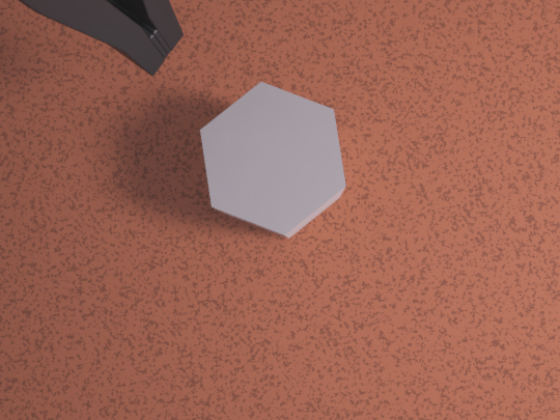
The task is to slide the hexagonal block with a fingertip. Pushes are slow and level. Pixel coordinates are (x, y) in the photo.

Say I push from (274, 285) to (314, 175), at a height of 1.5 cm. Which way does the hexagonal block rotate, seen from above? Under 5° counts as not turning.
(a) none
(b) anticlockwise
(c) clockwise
b
